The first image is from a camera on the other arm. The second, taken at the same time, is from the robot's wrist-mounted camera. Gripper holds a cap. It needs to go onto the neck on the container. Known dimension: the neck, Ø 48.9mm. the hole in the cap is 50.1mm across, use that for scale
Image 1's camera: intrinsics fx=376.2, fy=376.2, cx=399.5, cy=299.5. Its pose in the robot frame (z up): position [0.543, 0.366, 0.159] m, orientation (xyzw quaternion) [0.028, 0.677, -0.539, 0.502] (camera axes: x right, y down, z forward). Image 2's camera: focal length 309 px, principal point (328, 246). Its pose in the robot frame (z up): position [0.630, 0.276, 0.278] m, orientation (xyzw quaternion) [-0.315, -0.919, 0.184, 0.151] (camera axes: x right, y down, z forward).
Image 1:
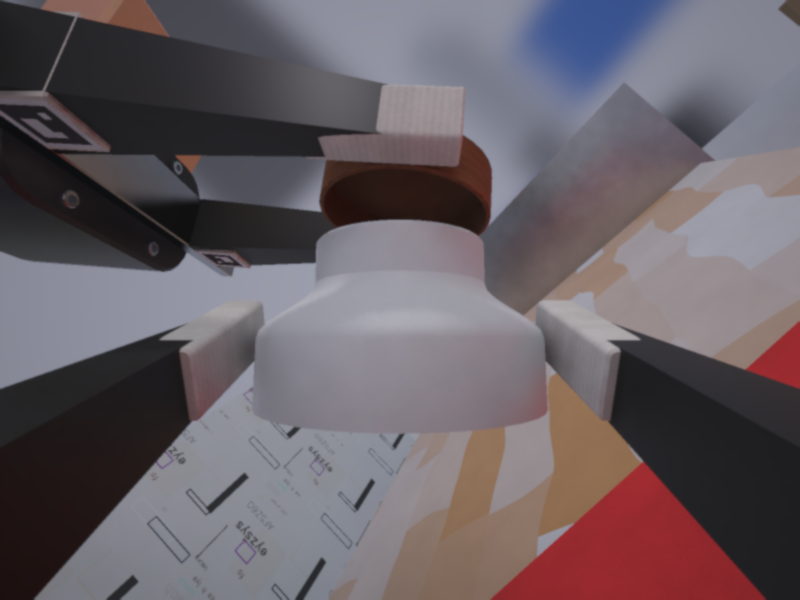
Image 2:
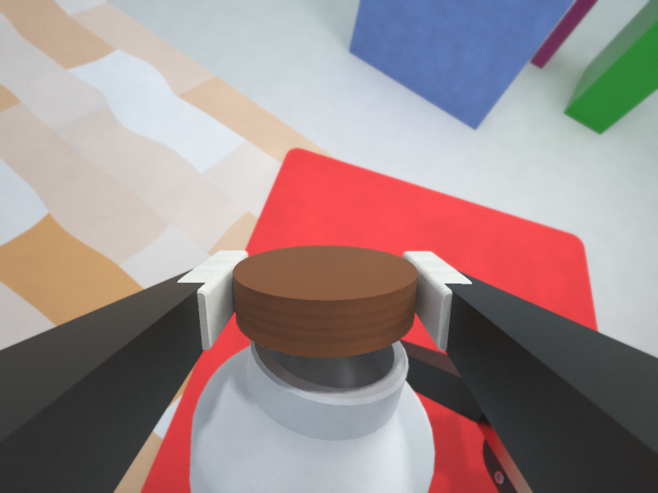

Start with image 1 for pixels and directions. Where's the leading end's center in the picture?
(404, 217)

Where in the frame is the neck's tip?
(399, 246)

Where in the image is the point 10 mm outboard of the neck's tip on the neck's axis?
(399, 214)

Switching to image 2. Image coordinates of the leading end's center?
(325, 308)

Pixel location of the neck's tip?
(330, 339)

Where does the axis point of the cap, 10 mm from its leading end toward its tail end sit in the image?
(325, 277)

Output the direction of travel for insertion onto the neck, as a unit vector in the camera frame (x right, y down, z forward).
[-0.16, 0.94, 0.31]

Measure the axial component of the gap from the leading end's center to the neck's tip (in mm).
9.9 mm

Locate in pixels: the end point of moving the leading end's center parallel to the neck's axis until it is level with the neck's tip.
(320, 336)

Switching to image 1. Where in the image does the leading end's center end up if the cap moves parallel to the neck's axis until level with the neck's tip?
(404, 249)

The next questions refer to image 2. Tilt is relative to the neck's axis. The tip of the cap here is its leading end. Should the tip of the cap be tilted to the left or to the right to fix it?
The tip should be tilted to the left.

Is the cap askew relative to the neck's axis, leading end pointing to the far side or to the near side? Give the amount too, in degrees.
near side, 4°

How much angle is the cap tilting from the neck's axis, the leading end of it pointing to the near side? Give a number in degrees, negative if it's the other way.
4

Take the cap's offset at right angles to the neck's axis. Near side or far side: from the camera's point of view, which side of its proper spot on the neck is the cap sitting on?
Far side

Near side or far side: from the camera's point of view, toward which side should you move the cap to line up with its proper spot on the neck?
Near side

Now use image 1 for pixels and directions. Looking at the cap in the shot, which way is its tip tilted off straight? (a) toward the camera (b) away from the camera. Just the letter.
a

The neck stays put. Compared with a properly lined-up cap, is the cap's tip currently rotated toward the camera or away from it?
The tip is rotated 9° toward the camera.
